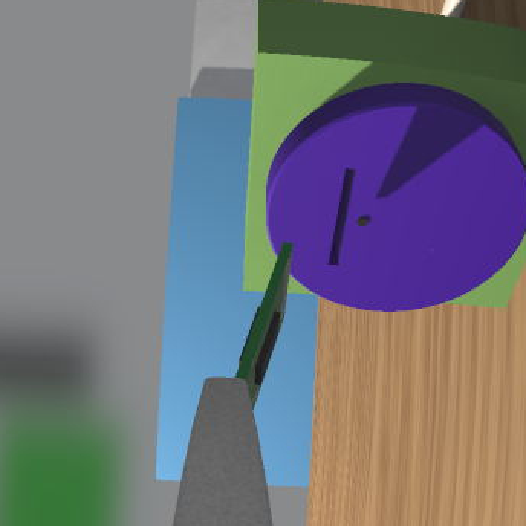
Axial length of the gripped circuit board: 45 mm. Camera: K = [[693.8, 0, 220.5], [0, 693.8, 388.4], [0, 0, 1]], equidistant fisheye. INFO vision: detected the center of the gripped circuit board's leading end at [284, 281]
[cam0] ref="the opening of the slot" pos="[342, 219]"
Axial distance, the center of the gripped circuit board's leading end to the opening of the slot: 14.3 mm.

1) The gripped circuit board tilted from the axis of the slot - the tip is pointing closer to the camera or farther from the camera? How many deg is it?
closer, 10 degrees
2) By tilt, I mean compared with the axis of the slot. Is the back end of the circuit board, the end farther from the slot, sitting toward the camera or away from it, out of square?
Away from it
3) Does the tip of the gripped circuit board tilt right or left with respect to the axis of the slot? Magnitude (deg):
right, 17 degrees
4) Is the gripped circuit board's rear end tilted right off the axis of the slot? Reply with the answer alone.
no
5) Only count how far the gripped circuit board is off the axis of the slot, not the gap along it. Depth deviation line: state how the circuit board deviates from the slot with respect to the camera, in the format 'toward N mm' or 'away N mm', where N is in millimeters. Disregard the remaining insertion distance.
away 0.8 mm
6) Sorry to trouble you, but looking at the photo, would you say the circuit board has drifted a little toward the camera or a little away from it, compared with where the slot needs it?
away
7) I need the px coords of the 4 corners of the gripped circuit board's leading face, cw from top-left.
[283, 240], [293, 243], [284, 316], [276, 313]
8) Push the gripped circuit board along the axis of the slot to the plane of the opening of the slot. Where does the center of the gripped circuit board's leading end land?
[282, 226]
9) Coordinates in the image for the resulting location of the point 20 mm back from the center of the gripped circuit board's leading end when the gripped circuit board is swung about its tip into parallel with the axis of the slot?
[286, 375]
